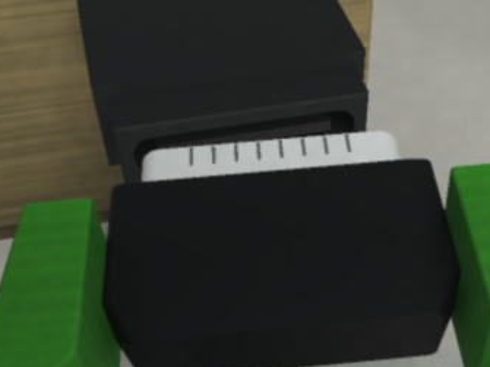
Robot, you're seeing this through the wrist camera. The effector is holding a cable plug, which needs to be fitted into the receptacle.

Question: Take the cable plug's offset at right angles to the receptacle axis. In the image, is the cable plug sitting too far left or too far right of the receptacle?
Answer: Right
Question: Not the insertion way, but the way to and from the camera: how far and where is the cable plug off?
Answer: 7.7 mm too close to the camera
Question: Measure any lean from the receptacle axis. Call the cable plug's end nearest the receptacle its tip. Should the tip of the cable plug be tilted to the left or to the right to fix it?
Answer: The tip should be tilted to the left.
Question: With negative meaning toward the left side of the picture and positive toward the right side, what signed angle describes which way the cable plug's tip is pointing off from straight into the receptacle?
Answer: +9.9°
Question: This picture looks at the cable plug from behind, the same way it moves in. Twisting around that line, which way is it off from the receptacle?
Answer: Counterclockwise.
